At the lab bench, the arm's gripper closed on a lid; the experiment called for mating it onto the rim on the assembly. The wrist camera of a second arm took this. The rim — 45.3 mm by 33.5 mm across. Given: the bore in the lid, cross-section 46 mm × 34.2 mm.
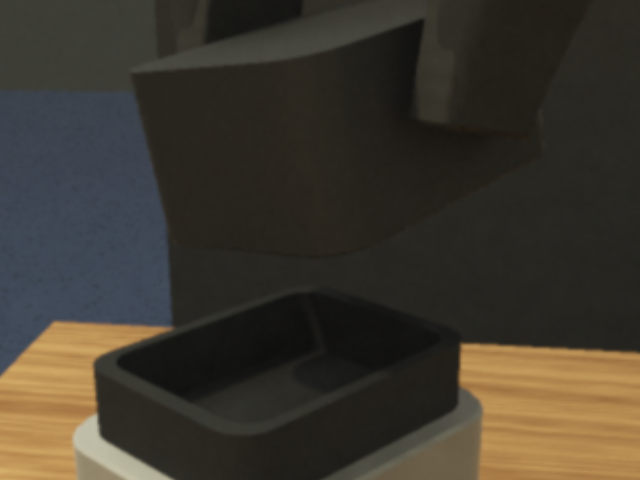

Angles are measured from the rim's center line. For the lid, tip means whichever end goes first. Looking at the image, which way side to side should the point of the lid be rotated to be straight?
Left
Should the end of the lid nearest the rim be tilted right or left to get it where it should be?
left
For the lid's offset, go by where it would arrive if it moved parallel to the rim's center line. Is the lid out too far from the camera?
Yes
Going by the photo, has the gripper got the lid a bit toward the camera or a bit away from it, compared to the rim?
A bit away from the camera, 12.0 mm.
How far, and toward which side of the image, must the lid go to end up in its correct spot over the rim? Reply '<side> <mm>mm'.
left 11.2mm
